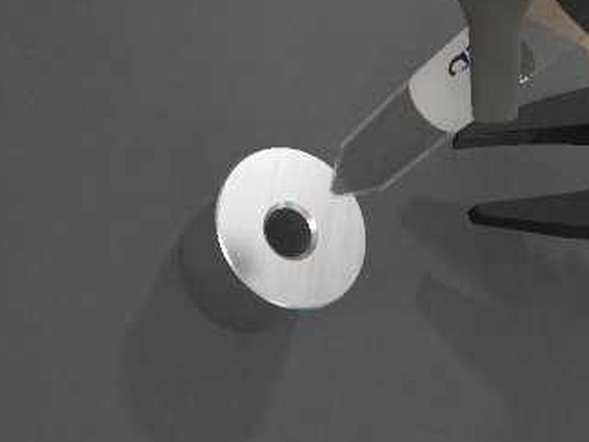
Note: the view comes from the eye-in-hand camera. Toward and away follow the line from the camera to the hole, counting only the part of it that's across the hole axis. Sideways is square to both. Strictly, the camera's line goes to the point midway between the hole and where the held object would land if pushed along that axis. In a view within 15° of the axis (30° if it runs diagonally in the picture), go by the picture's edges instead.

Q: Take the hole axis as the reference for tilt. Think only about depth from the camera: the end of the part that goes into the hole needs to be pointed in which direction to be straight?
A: Away from the camera
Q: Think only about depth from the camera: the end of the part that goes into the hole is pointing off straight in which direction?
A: Toward the camera
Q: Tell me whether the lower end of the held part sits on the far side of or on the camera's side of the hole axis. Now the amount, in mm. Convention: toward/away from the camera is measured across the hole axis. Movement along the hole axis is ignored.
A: camera's side, 1.4 mm
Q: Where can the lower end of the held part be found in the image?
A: (335,191)
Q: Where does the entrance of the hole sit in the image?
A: (291,230)
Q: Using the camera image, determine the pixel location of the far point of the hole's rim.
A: (308,218)
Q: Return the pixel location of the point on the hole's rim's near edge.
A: (273,244)
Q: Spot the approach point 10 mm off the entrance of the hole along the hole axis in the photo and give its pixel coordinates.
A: (308,218)
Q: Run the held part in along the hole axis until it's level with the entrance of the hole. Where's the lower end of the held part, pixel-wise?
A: (284,228)
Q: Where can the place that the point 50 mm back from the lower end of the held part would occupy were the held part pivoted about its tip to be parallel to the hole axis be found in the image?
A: (497,83)
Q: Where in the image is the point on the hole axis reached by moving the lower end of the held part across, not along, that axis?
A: (343,193)
